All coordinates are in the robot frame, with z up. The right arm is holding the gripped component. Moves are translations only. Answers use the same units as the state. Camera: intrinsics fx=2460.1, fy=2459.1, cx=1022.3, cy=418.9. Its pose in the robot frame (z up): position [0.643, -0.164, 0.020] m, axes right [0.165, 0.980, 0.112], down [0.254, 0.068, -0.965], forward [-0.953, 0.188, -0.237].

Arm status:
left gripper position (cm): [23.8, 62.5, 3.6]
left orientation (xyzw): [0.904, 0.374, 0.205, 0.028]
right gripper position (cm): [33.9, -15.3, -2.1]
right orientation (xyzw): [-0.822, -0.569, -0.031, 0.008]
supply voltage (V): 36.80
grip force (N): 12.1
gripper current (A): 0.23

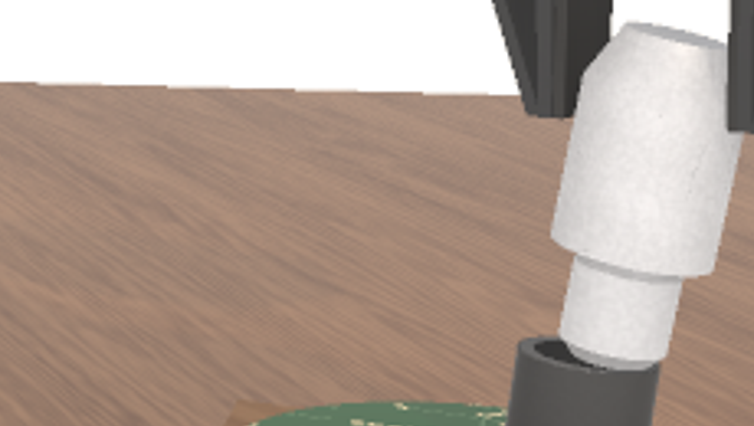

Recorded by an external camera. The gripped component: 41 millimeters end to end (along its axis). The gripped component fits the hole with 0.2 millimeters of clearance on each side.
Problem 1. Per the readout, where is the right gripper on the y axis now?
-15.3
